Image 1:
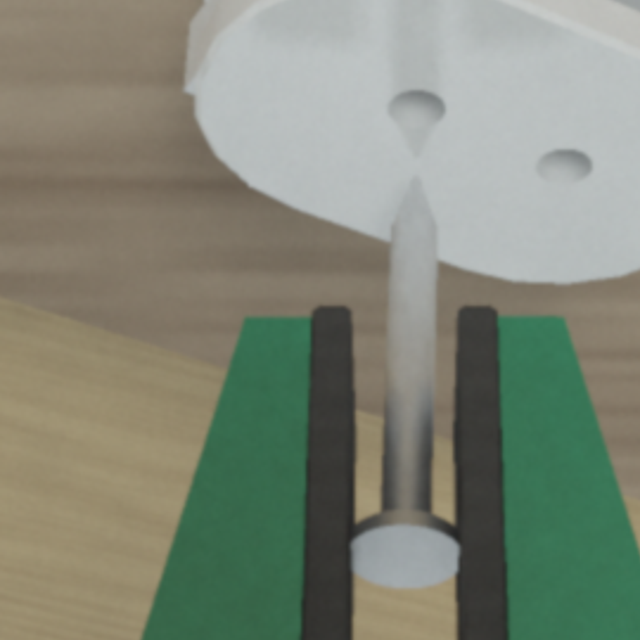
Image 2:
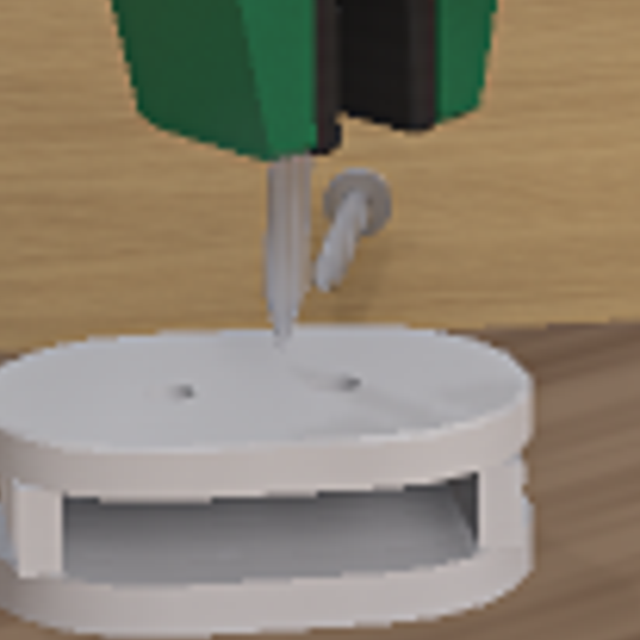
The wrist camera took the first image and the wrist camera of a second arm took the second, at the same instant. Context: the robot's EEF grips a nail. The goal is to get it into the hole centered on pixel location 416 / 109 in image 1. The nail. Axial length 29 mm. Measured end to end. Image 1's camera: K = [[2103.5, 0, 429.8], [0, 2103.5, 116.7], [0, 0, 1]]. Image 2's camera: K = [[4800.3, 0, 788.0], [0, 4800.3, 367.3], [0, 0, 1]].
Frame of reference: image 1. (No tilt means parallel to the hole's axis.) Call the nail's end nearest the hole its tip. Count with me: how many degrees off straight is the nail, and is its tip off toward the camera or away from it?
4 degrees, away from the camera.
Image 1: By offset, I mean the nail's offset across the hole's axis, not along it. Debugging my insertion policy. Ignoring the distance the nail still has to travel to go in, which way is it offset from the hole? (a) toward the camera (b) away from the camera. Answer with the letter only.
b
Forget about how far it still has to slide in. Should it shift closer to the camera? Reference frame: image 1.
Yes
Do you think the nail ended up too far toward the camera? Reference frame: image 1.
No
